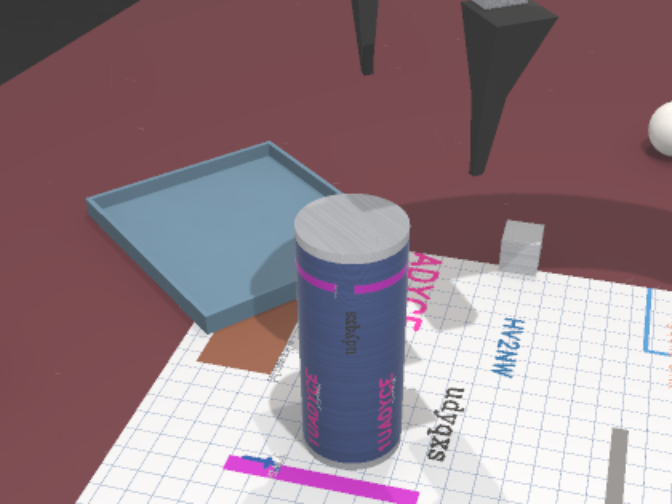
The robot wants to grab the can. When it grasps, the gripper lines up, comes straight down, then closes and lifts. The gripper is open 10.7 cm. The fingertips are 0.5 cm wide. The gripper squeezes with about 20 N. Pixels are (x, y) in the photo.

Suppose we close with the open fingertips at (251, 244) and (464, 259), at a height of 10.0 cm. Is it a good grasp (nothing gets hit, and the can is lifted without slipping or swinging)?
No.
